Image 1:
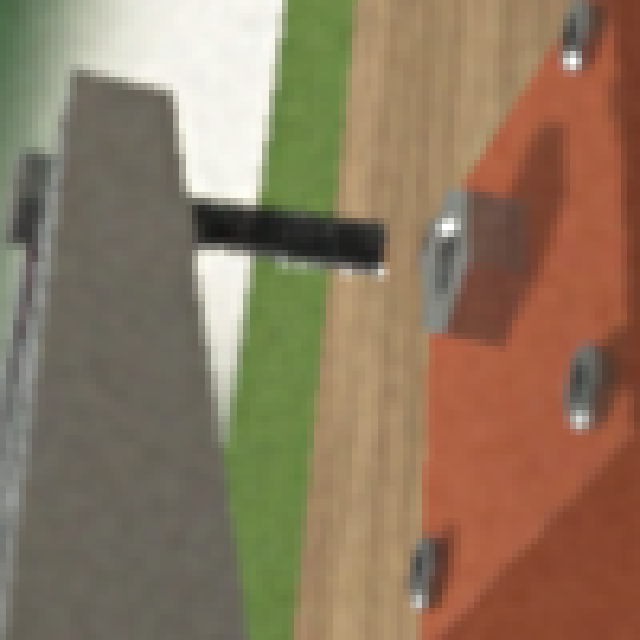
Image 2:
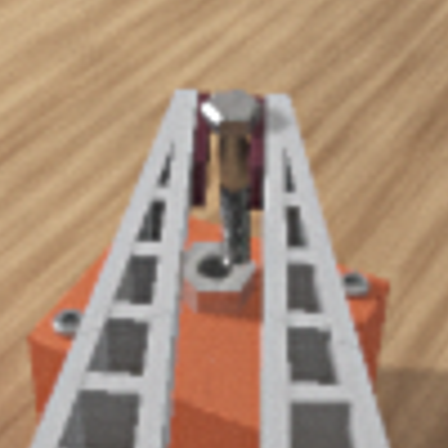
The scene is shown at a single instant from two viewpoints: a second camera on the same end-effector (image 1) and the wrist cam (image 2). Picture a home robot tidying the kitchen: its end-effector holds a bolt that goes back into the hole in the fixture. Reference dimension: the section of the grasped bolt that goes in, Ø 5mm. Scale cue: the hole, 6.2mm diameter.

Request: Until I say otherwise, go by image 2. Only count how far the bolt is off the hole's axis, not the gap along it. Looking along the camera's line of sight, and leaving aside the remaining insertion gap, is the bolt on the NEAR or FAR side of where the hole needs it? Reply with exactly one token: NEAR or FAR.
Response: NEAR
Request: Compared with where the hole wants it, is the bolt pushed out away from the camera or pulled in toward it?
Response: Pulled in
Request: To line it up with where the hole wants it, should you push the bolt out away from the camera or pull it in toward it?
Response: Push out
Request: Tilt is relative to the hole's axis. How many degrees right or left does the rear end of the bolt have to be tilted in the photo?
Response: 3° right.
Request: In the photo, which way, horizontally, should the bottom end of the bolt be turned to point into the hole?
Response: Left
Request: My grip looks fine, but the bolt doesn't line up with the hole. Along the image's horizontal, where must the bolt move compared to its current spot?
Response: To the left of it.
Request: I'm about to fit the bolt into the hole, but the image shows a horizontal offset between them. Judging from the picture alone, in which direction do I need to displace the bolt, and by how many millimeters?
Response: Left, 4 mm.
